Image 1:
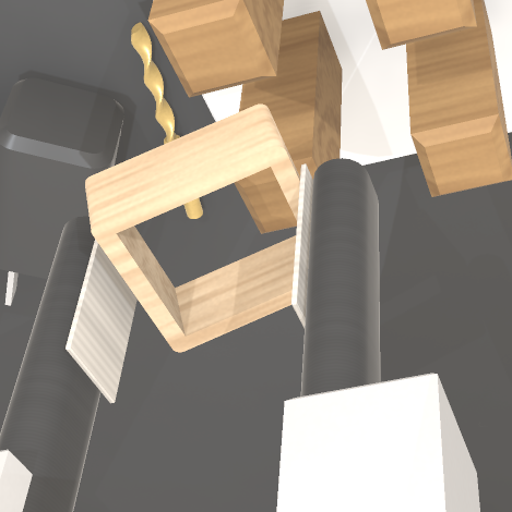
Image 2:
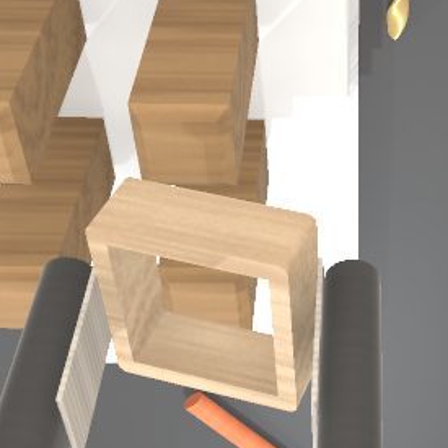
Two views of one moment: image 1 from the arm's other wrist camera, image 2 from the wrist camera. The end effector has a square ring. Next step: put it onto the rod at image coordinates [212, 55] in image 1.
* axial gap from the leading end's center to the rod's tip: 13.3 mm
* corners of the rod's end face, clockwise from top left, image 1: (163, 34), (233, 16), (260, 76), (193, 93)
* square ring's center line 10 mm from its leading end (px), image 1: (222, 245)
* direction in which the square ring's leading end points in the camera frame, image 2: [0.28, -0.69, 0.67]
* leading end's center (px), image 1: (212, 209)
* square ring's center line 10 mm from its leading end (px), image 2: (203, 311)
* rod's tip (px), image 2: (205, 306)
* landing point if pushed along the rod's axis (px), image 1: (220, 158)

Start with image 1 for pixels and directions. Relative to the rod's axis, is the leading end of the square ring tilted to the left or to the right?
left
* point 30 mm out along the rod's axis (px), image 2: (185, 430)

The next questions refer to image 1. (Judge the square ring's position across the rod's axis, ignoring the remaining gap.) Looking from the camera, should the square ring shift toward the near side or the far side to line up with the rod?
Near side

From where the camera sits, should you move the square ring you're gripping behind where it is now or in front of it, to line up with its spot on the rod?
In front
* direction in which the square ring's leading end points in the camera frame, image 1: [-0.29, -0.63, 0.72]
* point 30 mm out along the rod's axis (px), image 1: (190, 177)
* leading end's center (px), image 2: (227, 271)
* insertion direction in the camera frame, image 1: [-0.01, -0.73, 0.68]

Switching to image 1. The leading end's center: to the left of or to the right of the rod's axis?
right

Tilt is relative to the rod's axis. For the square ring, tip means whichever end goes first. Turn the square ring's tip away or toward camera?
toward

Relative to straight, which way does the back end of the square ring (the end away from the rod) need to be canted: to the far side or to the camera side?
Far side
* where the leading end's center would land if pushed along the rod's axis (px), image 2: (235, 220)

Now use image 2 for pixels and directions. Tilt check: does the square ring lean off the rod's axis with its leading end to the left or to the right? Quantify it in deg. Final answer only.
17° right

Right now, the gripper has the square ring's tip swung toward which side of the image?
Right

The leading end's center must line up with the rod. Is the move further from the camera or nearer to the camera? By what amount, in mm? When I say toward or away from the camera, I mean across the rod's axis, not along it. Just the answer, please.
21.9 mm further

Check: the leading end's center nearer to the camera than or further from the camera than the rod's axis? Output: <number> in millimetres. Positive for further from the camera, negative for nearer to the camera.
-21.9

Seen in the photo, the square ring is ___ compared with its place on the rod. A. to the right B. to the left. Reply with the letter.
A

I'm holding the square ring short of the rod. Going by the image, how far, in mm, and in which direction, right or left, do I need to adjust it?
3.0 mm, left
